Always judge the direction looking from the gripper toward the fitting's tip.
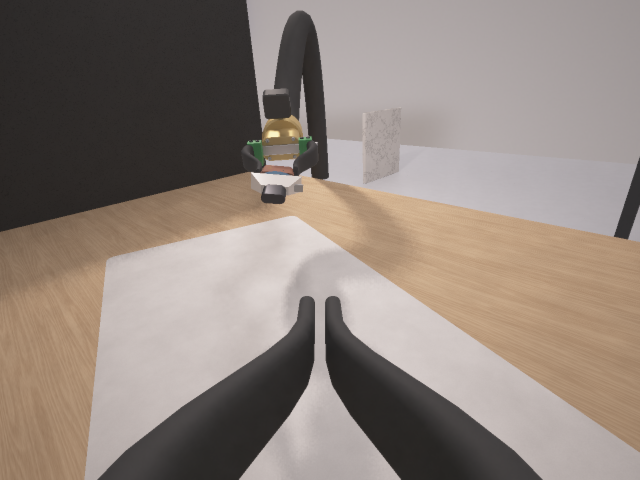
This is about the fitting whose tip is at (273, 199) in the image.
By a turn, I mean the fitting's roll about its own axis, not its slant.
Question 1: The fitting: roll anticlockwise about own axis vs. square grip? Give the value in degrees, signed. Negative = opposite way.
8.6
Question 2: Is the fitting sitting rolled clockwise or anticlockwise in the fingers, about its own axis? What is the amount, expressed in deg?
anticlockwise, 8.6 degrees
